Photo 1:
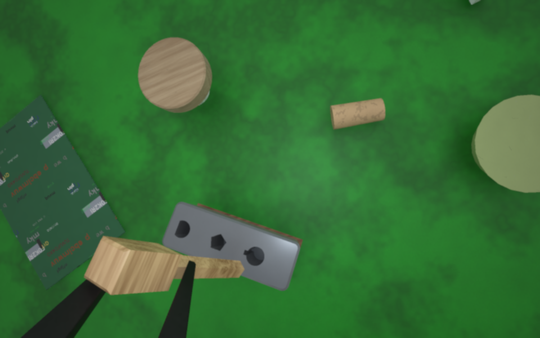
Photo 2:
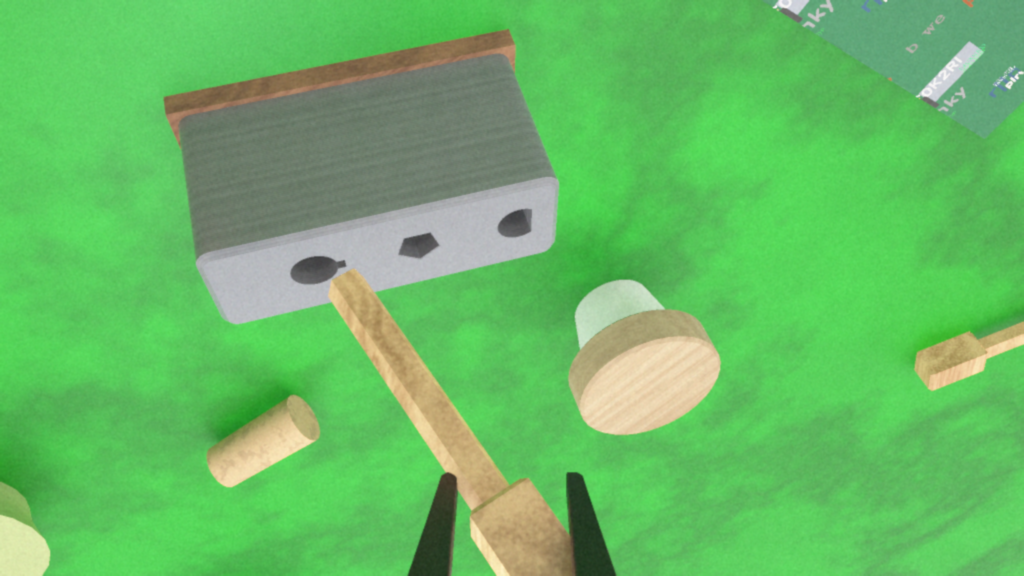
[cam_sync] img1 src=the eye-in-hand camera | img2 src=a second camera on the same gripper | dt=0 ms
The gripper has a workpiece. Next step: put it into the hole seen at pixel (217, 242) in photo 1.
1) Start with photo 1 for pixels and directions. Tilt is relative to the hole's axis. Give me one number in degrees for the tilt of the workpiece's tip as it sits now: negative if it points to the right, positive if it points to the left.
-16°
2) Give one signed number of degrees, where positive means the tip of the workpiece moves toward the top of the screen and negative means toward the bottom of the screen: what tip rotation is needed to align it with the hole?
8
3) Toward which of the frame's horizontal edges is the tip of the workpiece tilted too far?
Toward the bottom edge
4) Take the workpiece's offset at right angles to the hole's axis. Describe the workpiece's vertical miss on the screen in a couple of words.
Too far down
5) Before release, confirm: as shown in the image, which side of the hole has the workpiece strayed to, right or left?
Right
